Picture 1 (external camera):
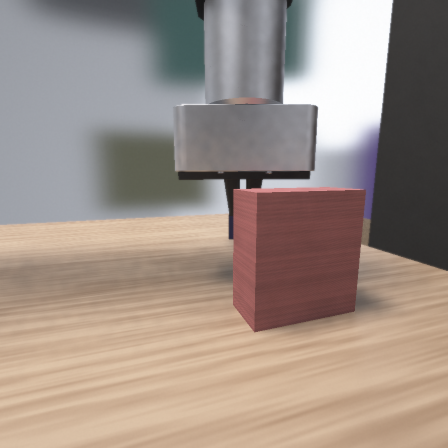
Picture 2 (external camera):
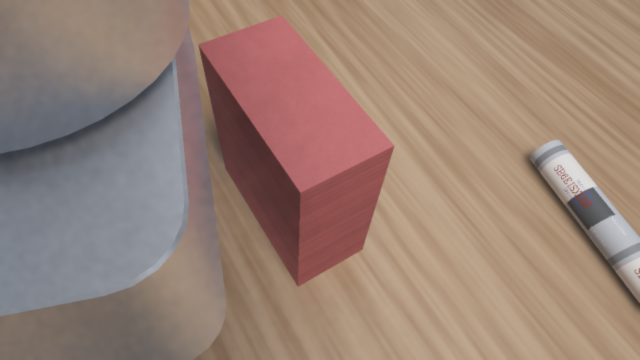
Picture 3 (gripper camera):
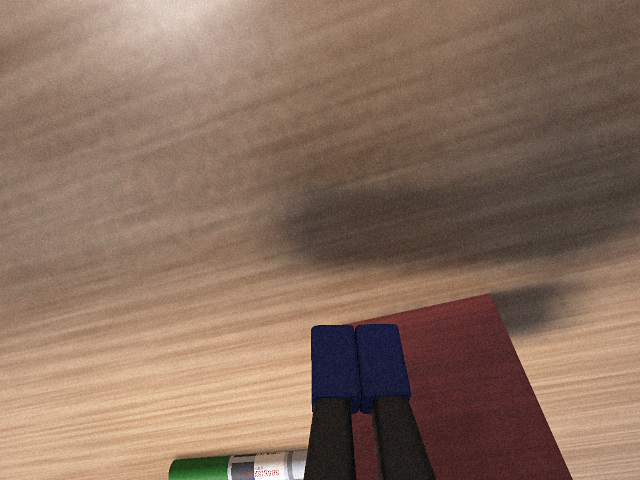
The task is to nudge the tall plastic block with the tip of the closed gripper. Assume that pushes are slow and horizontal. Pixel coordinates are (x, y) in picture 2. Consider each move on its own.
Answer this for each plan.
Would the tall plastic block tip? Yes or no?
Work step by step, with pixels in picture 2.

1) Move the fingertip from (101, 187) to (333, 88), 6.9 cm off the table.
Center of mass: (290, 159)
The push is 6.9 cm up, and the edge of the base is 1.7 cm past the center of mass.
Tipping takes table friction over about 0.2, and most tables have more.
Answer: Yes

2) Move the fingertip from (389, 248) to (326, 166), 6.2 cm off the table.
Center of mass: (290, 159)
The push is 6.2 cm up, and the edge of the base is 3.5 cm past the center of mass.
Tipping takes table friction over about 0.6, and most tables have less.
Answer: No
